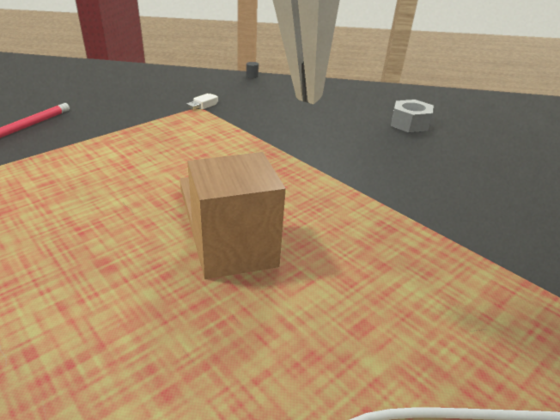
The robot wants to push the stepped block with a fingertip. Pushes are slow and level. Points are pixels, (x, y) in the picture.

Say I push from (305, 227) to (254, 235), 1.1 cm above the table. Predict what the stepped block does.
It slides, and turns clockwise by about 25° (seen from above).
